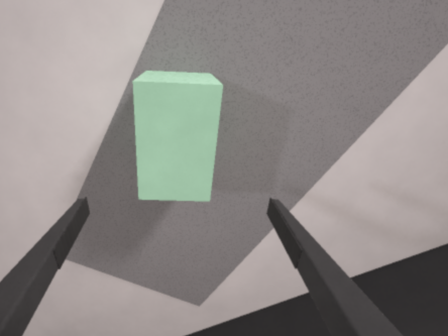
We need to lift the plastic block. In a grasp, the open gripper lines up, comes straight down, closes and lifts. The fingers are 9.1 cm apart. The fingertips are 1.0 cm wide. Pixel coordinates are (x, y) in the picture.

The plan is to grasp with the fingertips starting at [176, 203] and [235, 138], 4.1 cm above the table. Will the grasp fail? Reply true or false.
true
